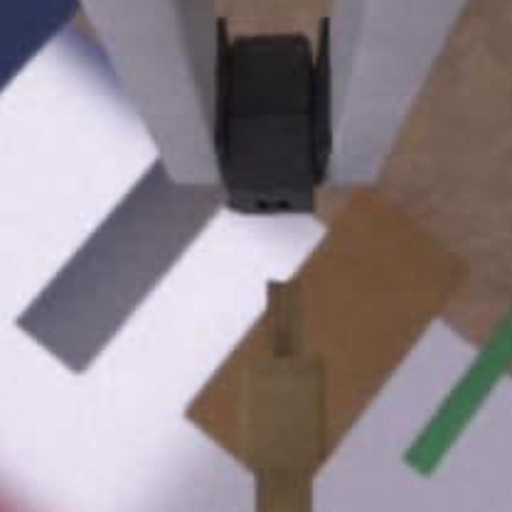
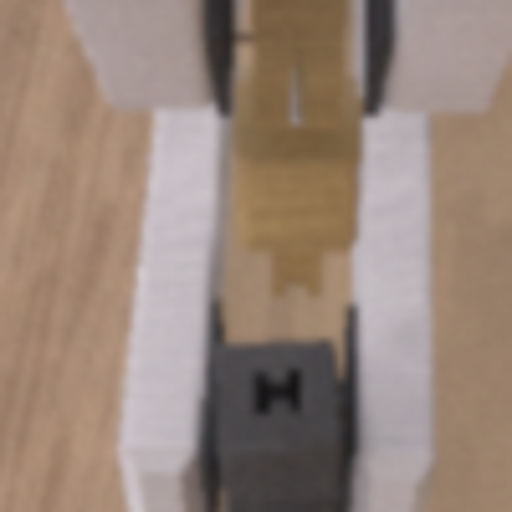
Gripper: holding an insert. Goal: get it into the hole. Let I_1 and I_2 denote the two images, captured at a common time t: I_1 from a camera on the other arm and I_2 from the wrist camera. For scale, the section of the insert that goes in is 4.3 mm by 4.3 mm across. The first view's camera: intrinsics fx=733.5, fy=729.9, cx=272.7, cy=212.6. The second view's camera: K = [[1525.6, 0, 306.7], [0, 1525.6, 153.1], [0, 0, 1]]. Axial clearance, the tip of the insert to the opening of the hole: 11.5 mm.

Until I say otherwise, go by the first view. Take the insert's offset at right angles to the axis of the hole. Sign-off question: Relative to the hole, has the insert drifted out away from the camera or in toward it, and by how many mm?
In toward the camera, 4.9 mm
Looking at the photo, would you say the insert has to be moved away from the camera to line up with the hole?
Yes
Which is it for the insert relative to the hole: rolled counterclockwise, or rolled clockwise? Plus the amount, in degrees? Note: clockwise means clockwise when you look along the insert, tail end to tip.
Unclear from this view: probably between 20 degrees clockwise and 9 degrees counterclockwise. A closer look or another angle would help.
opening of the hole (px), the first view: [272, 205]
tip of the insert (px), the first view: [283, 281]
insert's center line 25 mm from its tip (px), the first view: [283, 489]
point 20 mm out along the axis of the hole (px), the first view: [272, 351]
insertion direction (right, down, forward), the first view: [0.00, -0.97, 0.26]
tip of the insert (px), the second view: [296, 277]
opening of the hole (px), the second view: [278, 391]
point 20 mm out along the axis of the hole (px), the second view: [277, 267]
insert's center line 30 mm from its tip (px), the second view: [299, 43]
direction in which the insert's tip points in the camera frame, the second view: [-0.01, 0.63, 0.78]
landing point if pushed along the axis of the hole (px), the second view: [296, 346]
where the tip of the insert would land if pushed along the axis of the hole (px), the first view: [283, 195]
